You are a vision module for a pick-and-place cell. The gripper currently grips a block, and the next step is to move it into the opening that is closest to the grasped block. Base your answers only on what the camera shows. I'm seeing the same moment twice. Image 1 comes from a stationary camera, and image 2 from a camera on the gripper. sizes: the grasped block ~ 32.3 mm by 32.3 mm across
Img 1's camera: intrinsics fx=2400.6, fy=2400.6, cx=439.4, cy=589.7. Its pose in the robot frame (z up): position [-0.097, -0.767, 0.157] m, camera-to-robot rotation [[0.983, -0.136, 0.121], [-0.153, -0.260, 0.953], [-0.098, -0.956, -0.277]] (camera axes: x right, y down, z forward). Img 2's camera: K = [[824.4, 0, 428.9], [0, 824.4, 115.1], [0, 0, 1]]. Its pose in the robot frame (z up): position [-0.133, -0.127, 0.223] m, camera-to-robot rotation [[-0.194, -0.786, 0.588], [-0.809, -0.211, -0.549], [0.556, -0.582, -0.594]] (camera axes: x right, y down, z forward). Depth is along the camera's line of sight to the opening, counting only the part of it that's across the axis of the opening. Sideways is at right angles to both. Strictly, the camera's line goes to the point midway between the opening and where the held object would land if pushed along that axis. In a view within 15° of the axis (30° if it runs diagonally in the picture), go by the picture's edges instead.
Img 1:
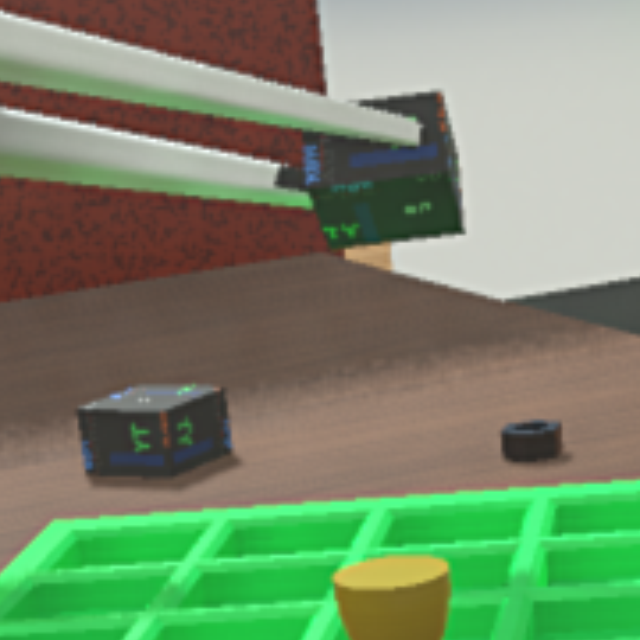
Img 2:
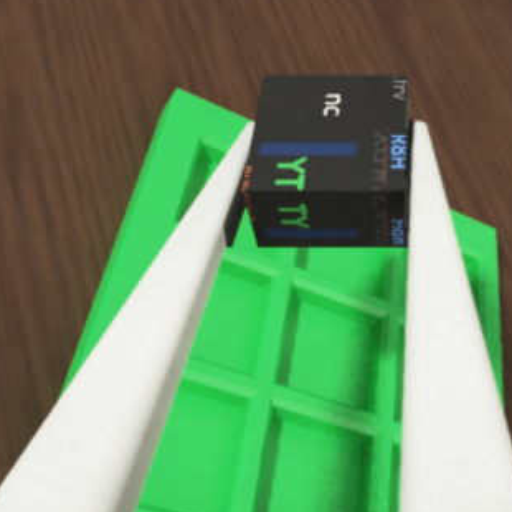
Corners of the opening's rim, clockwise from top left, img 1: (393, 510), (527, 500), (516, 537), (374, 546)
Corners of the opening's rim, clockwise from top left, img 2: (175, 237), (275, 274), (257, 373), (145, 337)

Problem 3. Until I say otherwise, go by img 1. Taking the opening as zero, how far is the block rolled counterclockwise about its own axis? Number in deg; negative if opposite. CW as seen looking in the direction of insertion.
2

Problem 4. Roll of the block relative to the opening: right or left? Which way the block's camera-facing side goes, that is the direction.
Right
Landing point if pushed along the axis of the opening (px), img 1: (420, 525)
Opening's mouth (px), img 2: (215, 303)
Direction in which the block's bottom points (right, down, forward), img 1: [0.07, 0.95, -0.30]

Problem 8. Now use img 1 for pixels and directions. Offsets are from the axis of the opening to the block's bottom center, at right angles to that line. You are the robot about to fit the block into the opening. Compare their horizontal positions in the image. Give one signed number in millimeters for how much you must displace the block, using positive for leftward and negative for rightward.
-7.8 mm

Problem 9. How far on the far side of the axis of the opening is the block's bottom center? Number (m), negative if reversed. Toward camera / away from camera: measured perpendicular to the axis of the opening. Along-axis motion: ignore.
0.0013
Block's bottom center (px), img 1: (387, 212)
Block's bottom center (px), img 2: (337, 188)
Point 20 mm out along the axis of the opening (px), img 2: (244, 271)
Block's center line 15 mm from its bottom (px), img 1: (383, 154)

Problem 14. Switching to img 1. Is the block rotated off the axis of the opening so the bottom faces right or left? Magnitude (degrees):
Left, 1°
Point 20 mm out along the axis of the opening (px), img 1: (444, 441)
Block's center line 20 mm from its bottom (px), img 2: (329, 130)
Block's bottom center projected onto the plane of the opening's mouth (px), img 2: (208, 327)
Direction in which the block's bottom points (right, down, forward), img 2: [0.00, 0.67, 0.74]

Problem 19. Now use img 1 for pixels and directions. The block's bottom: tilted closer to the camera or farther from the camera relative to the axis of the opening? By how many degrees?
Closer, 34°

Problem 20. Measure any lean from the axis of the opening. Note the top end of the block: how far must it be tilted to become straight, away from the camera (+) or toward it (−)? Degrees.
-34°
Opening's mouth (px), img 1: (453, 523)
